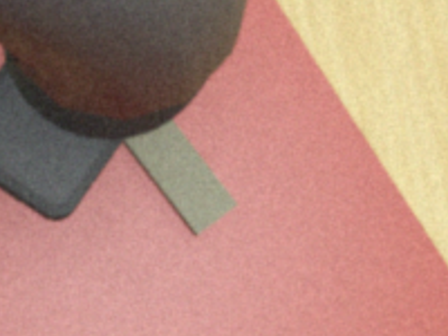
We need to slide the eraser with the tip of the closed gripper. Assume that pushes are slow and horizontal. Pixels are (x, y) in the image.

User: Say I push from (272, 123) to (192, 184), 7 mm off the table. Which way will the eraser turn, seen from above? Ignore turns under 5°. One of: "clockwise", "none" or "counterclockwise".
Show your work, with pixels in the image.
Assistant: In the image, it goes mostly left.
The center of mass is at (177, 171).
The push's line passes below the center of mass.
Pushing left, below the center of mass, turns it clockwise.
Answer: clockwise
